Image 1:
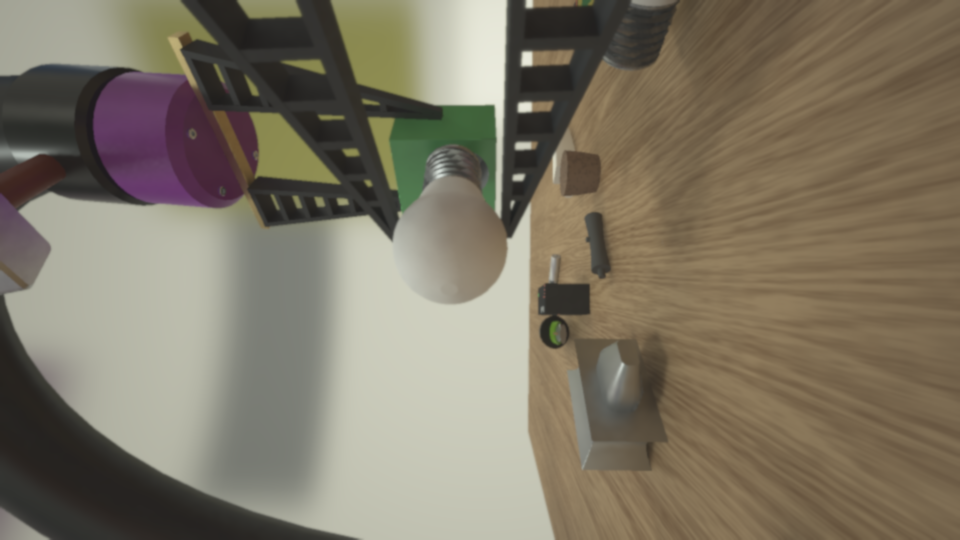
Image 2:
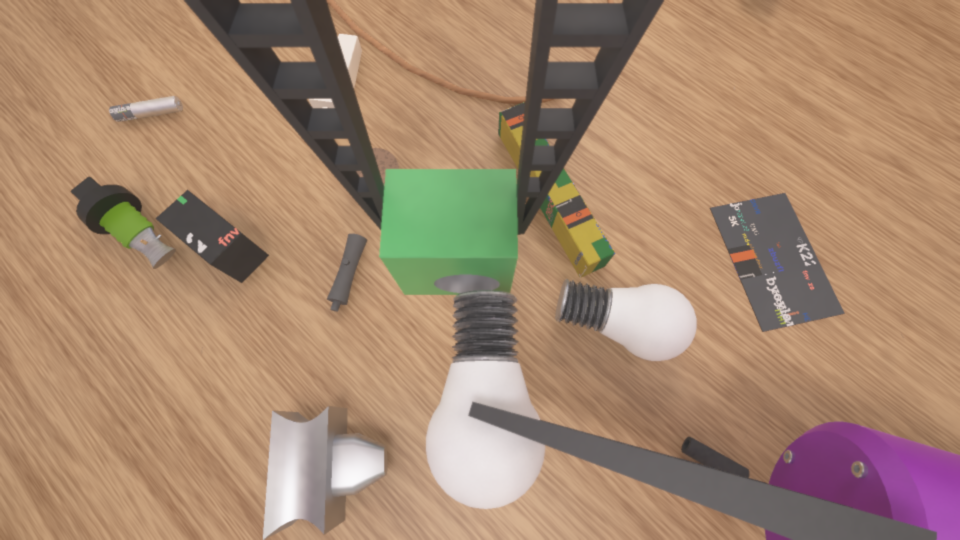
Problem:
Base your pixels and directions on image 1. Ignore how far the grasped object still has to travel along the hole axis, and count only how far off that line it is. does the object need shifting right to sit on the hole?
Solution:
yes

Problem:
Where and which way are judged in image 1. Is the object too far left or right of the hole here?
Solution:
left

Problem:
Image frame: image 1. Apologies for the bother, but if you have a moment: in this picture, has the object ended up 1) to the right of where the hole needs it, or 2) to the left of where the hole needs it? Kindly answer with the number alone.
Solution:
2

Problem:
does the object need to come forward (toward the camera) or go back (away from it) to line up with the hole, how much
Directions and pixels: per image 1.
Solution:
back, 7 mm
